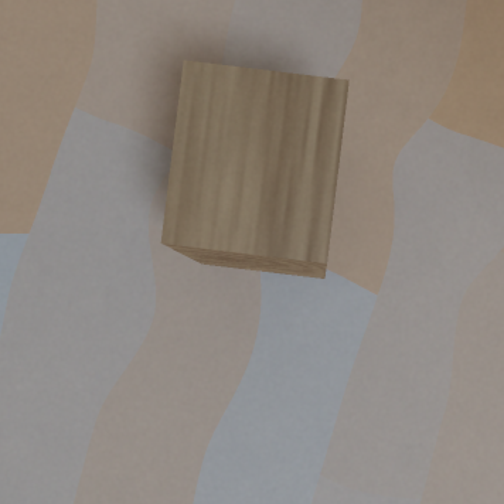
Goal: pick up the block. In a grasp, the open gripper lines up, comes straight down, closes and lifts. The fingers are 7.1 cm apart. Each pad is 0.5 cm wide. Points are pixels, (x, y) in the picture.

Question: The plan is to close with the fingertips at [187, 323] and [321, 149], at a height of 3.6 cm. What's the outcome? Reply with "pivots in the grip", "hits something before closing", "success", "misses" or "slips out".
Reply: hits something before closing
